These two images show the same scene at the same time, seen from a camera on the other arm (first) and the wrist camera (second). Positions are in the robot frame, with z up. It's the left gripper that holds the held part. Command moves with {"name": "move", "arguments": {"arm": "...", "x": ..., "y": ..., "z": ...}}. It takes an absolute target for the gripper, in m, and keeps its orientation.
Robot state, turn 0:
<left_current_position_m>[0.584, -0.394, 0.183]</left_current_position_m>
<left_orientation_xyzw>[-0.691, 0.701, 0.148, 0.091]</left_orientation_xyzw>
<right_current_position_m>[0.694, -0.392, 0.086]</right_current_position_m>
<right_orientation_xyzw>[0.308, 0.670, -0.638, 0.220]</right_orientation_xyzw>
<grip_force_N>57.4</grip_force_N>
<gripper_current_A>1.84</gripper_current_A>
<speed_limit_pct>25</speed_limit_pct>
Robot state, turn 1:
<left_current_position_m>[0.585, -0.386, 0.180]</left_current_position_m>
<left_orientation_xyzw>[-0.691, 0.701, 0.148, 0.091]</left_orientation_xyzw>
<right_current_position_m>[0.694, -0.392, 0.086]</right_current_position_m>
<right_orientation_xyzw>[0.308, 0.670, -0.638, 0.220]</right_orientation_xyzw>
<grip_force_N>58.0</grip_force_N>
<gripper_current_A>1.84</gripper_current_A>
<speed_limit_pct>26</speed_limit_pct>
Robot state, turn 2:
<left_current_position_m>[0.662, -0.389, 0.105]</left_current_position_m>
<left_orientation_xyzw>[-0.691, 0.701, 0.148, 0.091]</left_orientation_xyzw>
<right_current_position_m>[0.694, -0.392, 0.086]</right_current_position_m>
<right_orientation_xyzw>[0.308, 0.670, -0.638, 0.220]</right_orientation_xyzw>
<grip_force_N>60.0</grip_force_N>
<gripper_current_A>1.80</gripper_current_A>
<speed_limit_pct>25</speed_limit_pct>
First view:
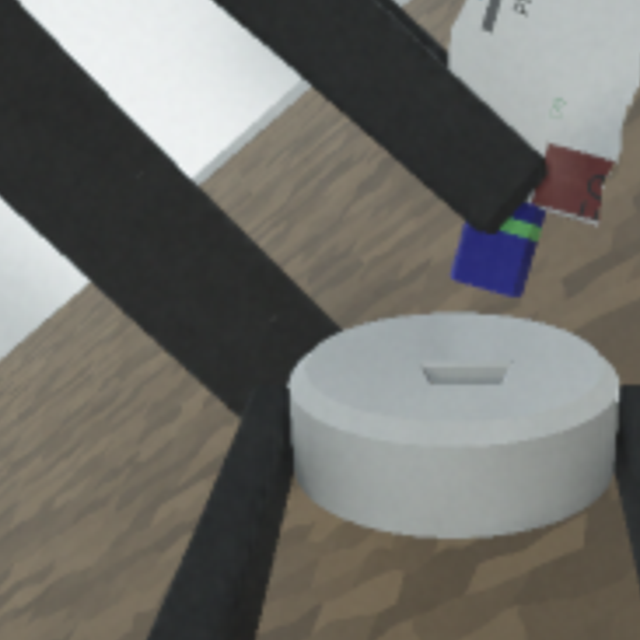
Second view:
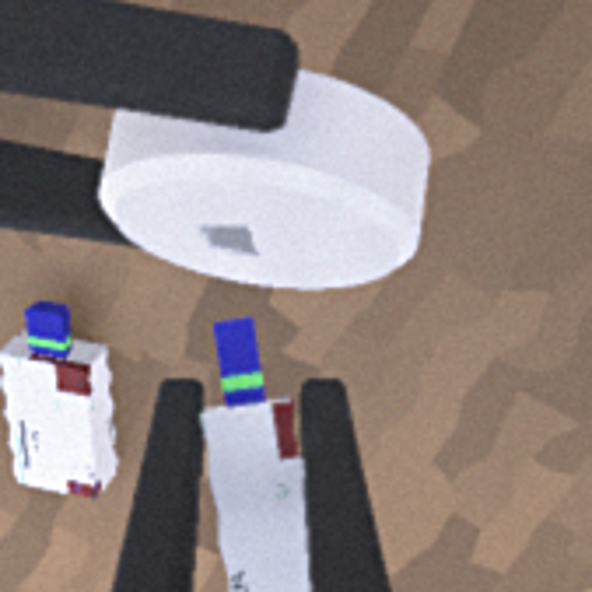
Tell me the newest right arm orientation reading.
[0.308, 0.670, -0.638, 0.220]
